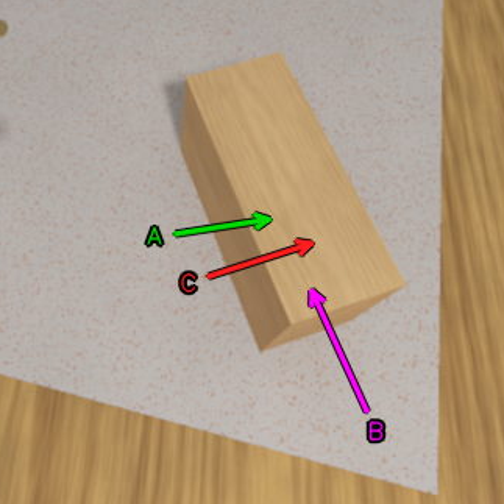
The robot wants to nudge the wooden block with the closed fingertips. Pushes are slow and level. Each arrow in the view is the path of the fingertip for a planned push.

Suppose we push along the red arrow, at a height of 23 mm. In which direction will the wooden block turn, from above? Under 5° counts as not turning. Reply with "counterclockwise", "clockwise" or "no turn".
counterclockwise
